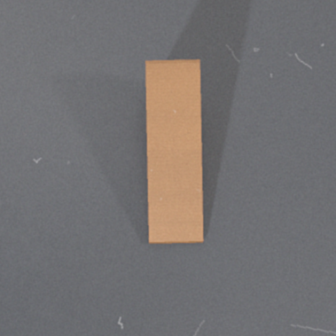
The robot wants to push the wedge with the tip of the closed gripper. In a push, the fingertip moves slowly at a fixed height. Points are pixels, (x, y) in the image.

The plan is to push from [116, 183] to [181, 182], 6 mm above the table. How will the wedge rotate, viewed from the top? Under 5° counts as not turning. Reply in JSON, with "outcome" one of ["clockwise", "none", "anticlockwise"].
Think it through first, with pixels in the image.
In the image, it goes mostly right.
The center of mass is at [173, 134]. Projected to the push's height, it's at [172, 140].
The push's line passes below the center of mass.
Pushing right, below the center of mass, turns it counterclockwise.
Answer: {"outcome": "anticlockwise"}
